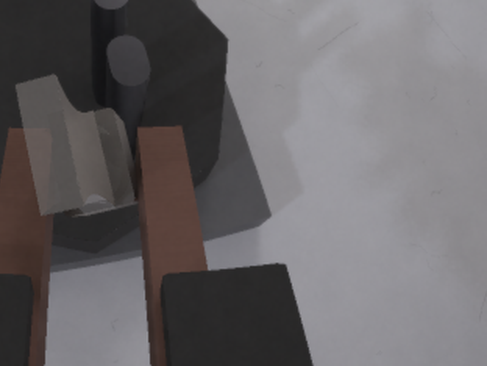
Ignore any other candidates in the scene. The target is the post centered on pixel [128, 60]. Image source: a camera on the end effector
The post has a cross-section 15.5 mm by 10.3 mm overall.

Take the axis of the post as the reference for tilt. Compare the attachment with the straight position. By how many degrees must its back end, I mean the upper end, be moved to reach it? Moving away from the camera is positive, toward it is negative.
+15°
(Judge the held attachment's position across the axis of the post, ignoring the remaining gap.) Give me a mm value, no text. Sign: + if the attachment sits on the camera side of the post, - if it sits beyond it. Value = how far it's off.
31
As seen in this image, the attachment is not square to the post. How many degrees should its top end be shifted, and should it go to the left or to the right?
9 degrees, to the right
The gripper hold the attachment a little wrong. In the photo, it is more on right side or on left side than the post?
Left side
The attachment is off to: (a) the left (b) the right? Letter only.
a
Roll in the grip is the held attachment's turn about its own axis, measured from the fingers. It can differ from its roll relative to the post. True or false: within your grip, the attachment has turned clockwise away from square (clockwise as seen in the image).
False
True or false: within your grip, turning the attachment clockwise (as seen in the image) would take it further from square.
False
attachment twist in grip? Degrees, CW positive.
-12°
